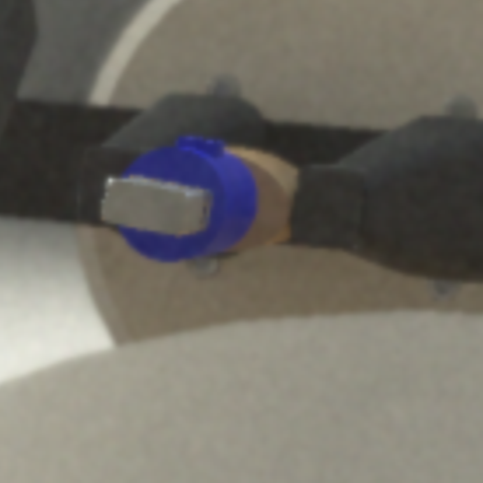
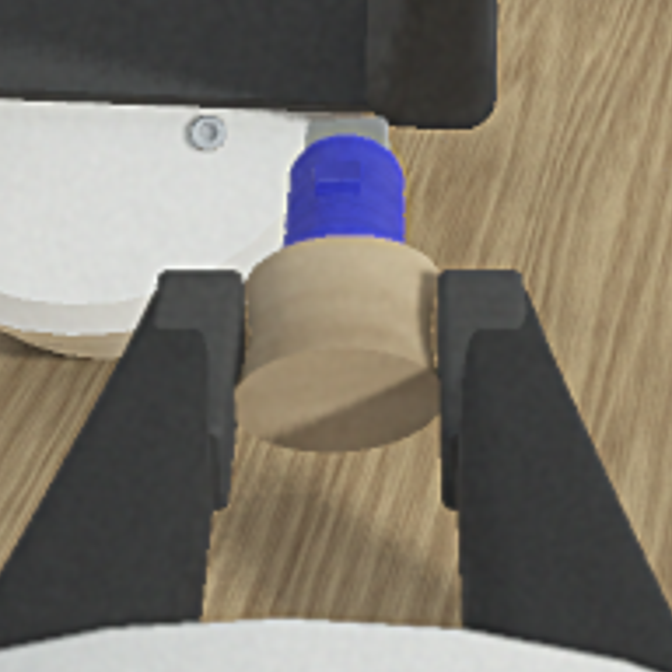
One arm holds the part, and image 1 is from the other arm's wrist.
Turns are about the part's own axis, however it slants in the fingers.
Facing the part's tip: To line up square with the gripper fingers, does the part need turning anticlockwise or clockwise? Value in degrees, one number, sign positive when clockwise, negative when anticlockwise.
-5
